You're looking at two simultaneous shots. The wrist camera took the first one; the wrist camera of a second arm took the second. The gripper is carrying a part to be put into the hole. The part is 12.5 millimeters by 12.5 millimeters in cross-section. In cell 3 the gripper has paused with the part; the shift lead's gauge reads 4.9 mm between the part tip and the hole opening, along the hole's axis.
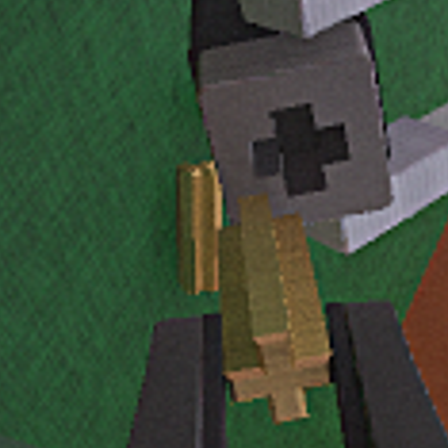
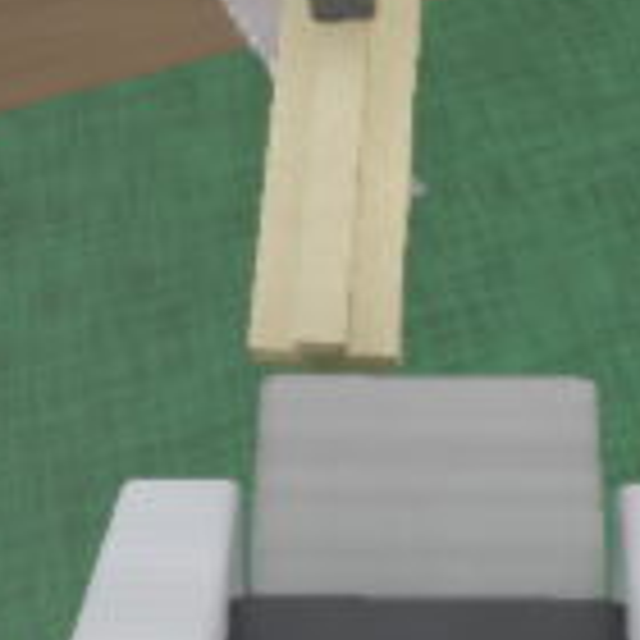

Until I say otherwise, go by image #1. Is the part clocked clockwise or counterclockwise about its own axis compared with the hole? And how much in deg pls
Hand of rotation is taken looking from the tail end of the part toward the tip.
1° clockwise
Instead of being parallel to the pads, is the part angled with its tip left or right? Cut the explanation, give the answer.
Left
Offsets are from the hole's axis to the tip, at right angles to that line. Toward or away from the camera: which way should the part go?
Toward the camera
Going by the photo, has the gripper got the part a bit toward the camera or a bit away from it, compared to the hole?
A bit away from the camera, 9.7 mm.
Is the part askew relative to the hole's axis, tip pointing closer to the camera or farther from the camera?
Farther
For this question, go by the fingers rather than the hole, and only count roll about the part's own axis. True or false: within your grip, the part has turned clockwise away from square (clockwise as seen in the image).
False
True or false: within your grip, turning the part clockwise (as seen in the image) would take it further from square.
False
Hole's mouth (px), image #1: (299, 151)
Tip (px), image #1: (260, 230)
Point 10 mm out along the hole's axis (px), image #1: (304, 183)
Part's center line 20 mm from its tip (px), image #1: (270, 301)
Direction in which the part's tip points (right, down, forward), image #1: [-0.11, -0.50, 0.86]
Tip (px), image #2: (323, 367)
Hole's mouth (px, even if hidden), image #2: (429, 412)
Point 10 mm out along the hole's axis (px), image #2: (429, 278)
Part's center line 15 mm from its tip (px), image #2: (338, 182)
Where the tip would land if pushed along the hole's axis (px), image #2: (320, 431)
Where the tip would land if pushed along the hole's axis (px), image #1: (259, 214)
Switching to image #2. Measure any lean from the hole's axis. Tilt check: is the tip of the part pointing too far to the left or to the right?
left
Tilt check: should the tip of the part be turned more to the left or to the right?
right
